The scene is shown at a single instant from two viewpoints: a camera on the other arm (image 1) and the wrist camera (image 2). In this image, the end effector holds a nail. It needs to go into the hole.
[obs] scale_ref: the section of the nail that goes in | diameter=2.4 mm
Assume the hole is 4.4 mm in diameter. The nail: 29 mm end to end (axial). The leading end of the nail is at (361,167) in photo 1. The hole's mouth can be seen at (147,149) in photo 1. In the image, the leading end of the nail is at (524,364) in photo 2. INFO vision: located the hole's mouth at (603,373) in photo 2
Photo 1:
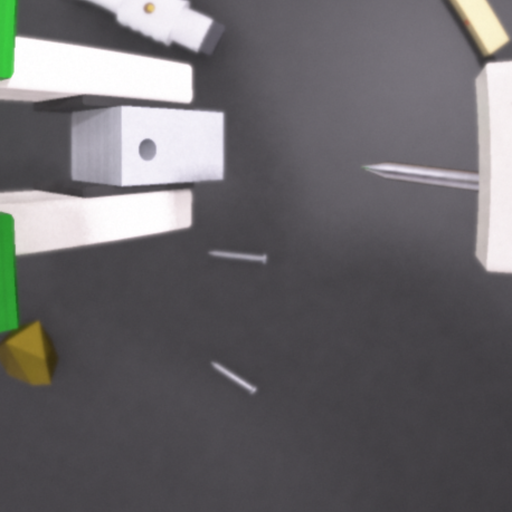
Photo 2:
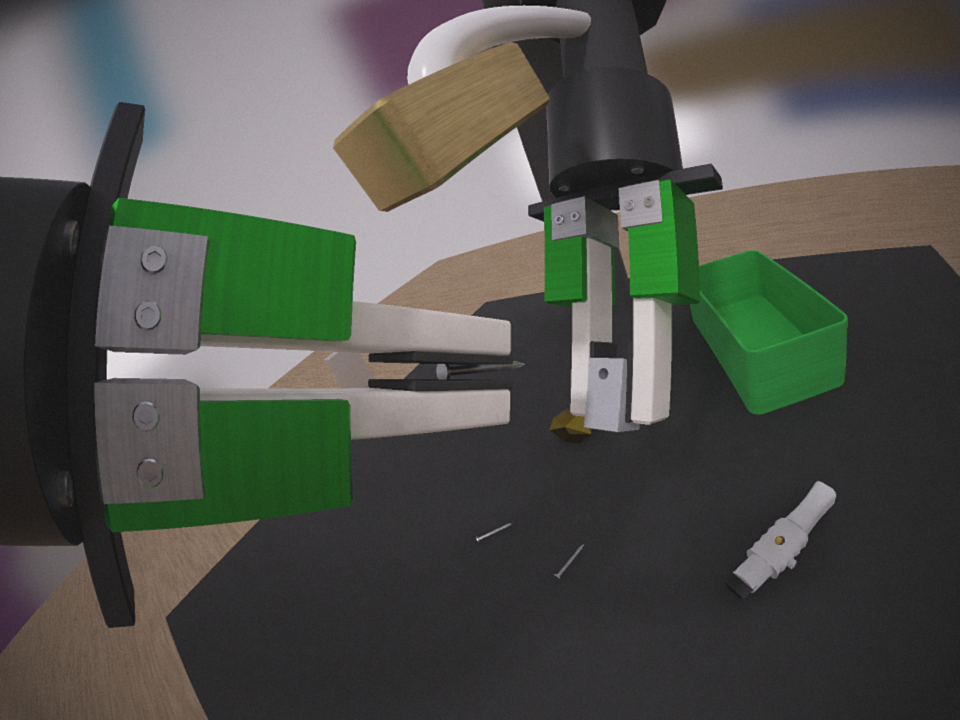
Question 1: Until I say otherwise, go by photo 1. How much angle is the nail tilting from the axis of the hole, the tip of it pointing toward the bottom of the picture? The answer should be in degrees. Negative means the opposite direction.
-5.2
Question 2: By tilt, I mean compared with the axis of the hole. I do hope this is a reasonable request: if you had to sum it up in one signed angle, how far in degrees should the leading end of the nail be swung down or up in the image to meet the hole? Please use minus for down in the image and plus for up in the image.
-5.2°
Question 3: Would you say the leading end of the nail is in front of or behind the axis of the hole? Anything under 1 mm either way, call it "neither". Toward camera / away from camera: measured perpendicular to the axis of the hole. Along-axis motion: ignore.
neither
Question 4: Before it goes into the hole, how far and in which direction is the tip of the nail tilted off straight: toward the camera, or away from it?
9.2° toward the camera
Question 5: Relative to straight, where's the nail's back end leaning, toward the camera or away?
It's leaning away from the camera.
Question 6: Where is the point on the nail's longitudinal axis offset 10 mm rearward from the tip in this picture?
(436,176)
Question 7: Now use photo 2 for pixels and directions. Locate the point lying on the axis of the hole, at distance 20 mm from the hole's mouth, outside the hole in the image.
(574,369)
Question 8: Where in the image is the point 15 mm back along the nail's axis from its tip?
(484,367)
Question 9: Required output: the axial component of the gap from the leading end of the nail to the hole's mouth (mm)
44.1
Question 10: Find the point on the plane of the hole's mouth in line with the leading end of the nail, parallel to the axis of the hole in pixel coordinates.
(598,374)
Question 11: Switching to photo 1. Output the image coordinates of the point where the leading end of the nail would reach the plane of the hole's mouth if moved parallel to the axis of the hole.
(148,159)
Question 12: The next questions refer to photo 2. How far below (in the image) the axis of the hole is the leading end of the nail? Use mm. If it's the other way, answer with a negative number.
0.4
